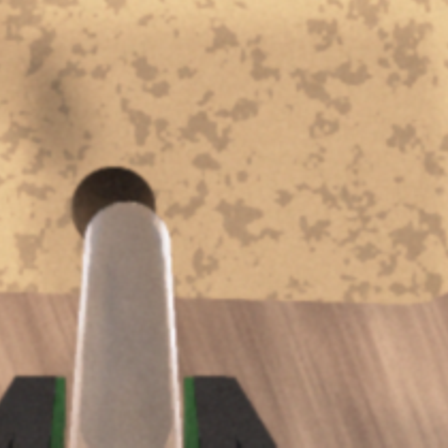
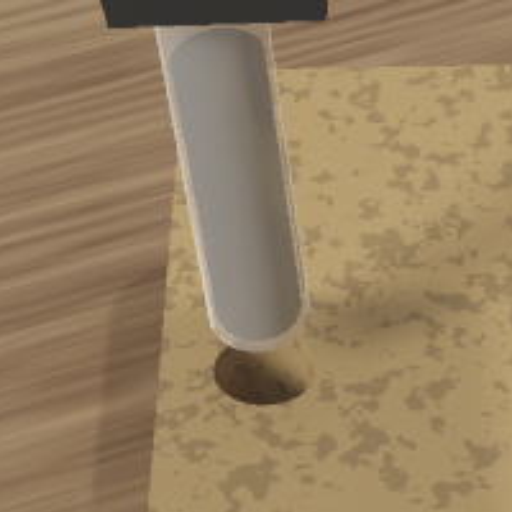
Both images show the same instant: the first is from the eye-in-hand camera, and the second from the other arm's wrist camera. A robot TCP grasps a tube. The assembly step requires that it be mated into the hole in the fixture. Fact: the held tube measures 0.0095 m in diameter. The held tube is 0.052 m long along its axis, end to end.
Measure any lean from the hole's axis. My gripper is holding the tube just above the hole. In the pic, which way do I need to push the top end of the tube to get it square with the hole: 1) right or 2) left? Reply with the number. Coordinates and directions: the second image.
1

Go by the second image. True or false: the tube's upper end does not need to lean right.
false

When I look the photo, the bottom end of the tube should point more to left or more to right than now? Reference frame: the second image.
left

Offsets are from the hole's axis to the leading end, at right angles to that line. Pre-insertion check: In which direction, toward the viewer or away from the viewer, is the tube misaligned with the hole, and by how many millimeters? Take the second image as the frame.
Toward the viewer, 1.6 mm

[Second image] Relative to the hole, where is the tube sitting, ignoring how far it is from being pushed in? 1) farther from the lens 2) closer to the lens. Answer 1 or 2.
2
